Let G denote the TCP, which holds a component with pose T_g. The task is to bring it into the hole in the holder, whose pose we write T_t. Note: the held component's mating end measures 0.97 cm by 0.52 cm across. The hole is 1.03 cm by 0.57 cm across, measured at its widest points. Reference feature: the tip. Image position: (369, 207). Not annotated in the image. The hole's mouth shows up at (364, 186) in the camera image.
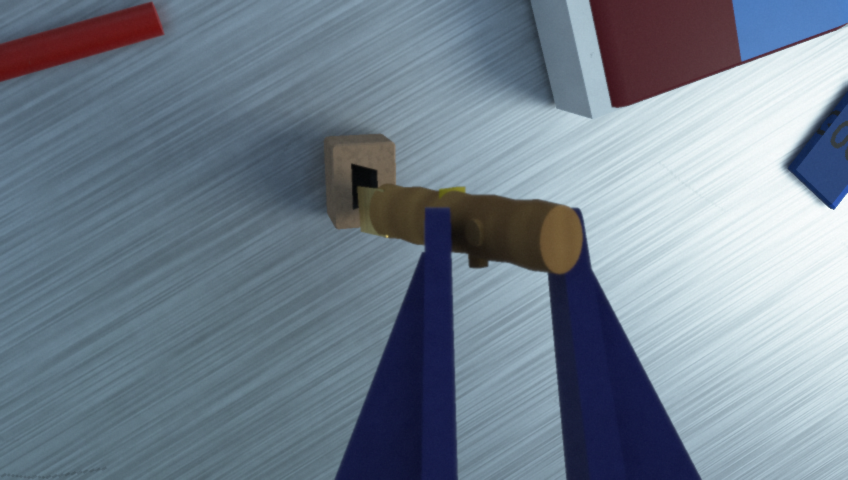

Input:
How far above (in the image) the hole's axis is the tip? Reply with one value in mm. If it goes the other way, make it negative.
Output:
-3.9
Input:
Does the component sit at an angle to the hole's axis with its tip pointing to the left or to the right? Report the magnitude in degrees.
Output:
18° left
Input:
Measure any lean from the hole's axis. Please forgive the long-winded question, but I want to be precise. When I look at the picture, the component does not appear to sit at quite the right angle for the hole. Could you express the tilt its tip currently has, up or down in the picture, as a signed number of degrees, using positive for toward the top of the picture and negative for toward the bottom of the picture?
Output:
-7°
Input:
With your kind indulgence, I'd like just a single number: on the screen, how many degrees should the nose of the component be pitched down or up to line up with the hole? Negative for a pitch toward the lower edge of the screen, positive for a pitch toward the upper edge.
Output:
+7°
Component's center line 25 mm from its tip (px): (432, 218)
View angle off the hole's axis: 16°
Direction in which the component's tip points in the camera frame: [-0.52, -0.11, 0.84]
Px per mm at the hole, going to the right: 4.6
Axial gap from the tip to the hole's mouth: 3.6 mm
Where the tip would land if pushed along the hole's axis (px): (366, 203)
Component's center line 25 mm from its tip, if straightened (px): (394, 239)
